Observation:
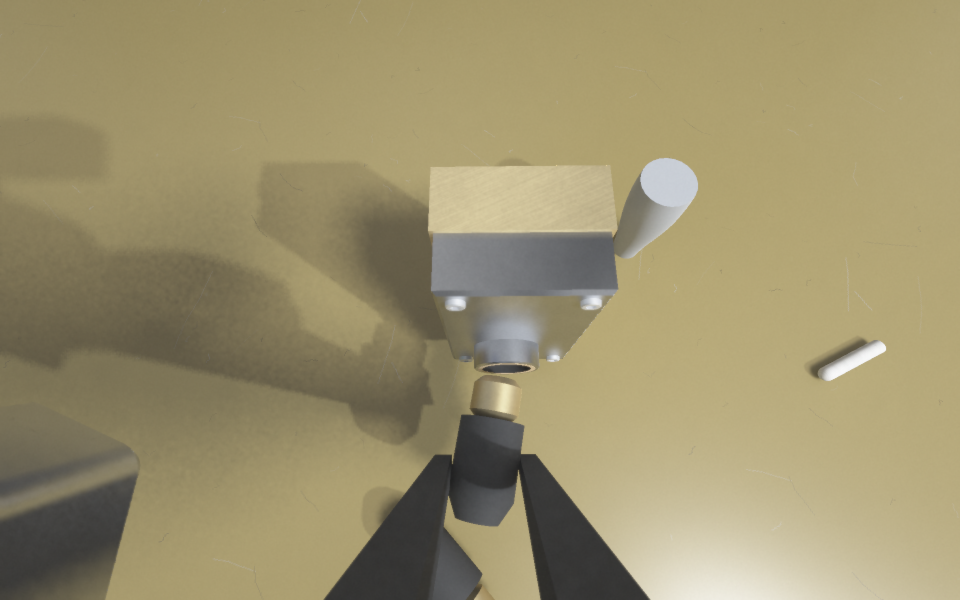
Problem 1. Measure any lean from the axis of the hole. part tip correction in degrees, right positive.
-10
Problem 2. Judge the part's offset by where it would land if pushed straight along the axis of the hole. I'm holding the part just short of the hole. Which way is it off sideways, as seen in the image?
Left.
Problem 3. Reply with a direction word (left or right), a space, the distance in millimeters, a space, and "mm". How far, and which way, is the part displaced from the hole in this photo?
left 2.6 mm
